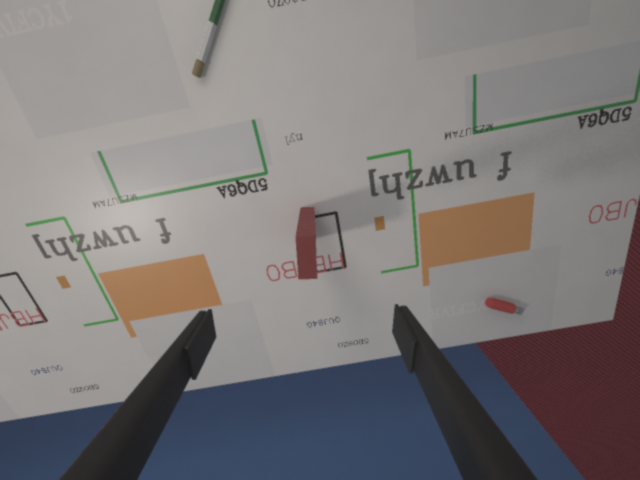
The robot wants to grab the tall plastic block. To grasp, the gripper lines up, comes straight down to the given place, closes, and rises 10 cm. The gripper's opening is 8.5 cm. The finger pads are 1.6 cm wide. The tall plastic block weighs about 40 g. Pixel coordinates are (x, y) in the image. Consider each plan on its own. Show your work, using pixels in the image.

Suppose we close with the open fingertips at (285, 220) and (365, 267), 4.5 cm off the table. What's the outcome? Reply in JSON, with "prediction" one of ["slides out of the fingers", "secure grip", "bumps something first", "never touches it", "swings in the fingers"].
Way in: clear.
The fingers overlap it by 4.6 cm from their tips.
Width at the pads: 2.9 cm
Once gripped, the pads press on it head-on.
Weight: about 40 g
Center of mass: (307, 237), 0.4 cm horizontally from the middle of where it's gripped
The pads can hold that.
Answer: {"prediction": "secure grip"}

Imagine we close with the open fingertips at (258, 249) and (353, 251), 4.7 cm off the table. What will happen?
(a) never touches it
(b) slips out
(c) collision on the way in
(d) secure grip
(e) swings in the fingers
Way in: clear.
The fingers overlap it by 4.4 cm from their tips.
Width at the pads: 1.3 cm
Once gripped, the pads press on it head-on.
Weight: about 40 g
Center of mass: (307, 237), 1.3 cm horizontally from the middle of where it's gripped
The pads can hold that.
Answer: d

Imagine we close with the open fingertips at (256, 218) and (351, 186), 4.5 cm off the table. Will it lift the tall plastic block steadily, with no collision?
Way in: clear.
Between the pads: nothing. They close 0.4 cm to the side of it.
Answer: No.

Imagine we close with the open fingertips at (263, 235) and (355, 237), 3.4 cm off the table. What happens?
Way in: clear.
The fingers overlap it by 5.7 cm from their tips.
Width at the pads: 1.4 cm
Once gripped, the pads press on it head-on.
Weight: about 40 g
Center of mass: (307, 237), 0.3 cm horizontally from the middle of where it's gripped
The pads can hold that.
Answer: It's held firmly, and lifts cleanly.

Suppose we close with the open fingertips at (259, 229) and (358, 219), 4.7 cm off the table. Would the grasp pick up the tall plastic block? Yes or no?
Way in: clear.
The fingers overlap it by 4.4 cm from their tips.
Width at the pads: 1.5 cm
Once gripped, the pads press on it head-on.
Weight: about 40 g
Center of mass: (307, 237), 1.3 cm horizontally from the middle of where it's gripped
The pads can hold that.
Answer: Yes

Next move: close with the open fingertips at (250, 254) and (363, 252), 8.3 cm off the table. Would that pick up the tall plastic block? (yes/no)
Way in: clear.
The fingers overlap it by 0.8 cm from their tips.
Width at the pads: 1.4 cm
Once gripped, the pads press on it head-on.
Weight: about 40 g
Center of mass: (307, 237), 0.0 cm horizontally from the middle of where it's gripped
The pads can hold that.
Answer: yes

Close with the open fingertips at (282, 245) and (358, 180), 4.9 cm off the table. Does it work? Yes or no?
Way in: clear.
The fingers overlap it by 4.2 cm from their tips.
They only catch its edge, so the first finger pushes it aside.
Answer: No

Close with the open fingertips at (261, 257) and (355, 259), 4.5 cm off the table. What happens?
Way in: clear.
The fingers overlap it by 4.6 cm from their tips.
Width at the pads: 1.4 cm
Once gripped, the pads press on it head-on.
Weight: about 40 g
Center of mass: (307, 237), 1.6 cm horizontally from the middle of where it's gripped
The pads can hold that.
Answer: It's held firmly, and lifts cleanly.
